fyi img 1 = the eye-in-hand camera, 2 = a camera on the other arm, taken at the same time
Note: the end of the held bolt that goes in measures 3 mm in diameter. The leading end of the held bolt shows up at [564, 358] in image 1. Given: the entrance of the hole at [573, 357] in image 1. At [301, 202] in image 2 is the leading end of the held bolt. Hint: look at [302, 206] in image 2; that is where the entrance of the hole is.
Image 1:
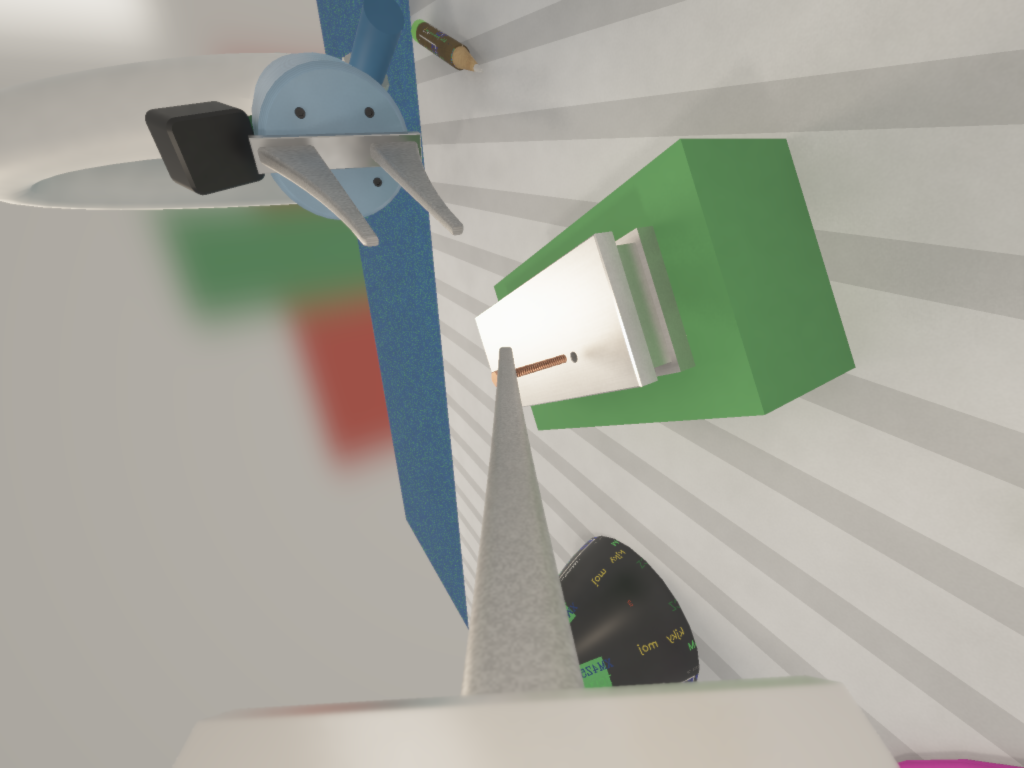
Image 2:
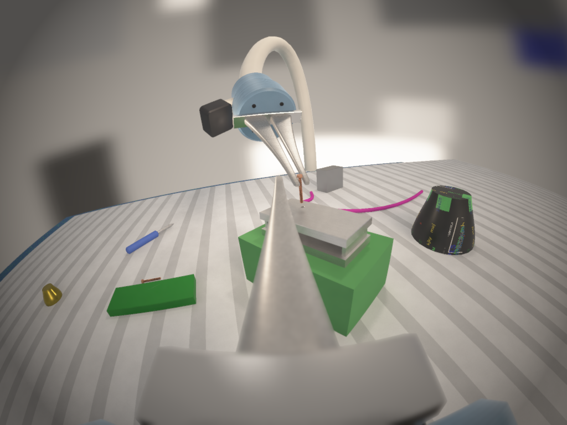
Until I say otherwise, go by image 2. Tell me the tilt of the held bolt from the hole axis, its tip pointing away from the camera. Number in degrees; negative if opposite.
-0.6
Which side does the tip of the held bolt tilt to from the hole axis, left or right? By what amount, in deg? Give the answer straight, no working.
Right, 0.8°
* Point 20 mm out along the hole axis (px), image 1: [522, 372]
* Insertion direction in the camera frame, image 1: [0.84, -0.26, 0.47]
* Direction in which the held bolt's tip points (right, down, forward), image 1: [0.83, -0.26, 0.49]
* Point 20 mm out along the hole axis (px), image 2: [301, 185]
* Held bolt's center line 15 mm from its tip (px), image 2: [300, 186]
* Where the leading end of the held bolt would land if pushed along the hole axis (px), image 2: [301, 206]
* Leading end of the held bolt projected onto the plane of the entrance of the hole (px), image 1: [574, 355]
